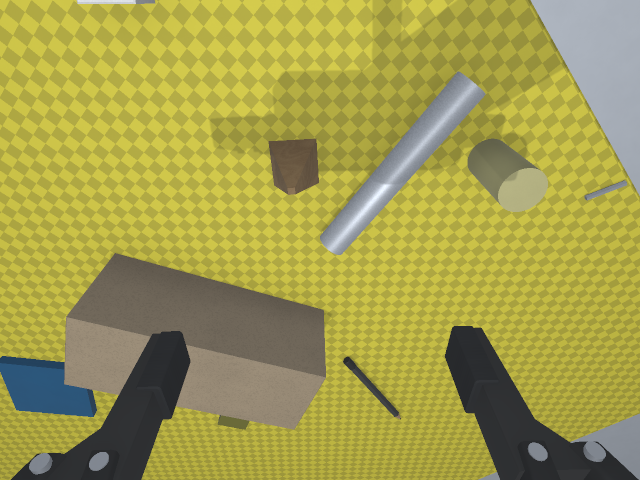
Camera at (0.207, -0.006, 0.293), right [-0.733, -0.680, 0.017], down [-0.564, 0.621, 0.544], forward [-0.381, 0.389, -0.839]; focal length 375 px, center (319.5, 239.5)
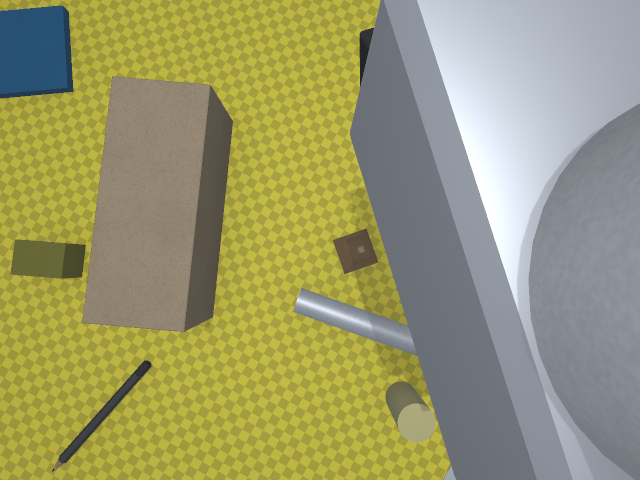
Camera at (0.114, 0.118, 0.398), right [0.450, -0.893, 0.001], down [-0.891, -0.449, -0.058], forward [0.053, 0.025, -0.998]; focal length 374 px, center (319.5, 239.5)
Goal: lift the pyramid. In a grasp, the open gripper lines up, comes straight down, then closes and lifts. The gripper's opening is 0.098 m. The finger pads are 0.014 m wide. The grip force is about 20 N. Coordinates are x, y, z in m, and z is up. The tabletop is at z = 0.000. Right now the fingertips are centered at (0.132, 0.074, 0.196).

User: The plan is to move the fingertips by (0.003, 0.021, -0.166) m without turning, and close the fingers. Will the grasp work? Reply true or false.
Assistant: true
